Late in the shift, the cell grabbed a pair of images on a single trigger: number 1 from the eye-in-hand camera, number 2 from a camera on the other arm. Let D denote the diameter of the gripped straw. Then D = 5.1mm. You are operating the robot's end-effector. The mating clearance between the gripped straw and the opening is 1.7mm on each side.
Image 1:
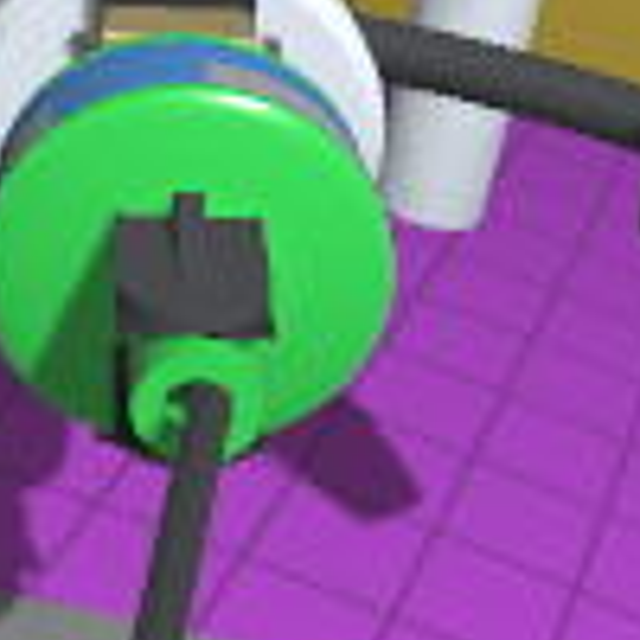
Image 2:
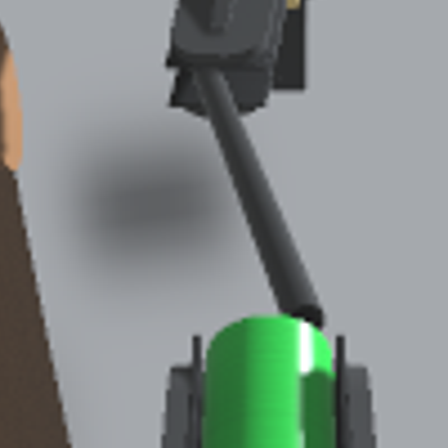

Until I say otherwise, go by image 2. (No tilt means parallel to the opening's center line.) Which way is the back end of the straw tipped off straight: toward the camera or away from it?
The back end is tipped away from the camera.

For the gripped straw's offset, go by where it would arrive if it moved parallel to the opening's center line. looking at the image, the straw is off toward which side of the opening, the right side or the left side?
the right side

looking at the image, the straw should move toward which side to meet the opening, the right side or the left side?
the left side

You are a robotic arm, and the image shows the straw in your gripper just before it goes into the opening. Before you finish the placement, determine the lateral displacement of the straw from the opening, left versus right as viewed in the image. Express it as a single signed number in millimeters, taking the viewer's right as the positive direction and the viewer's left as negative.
+4 mm

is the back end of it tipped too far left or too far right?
left

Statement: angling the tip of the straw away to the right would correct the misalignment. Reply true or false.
false
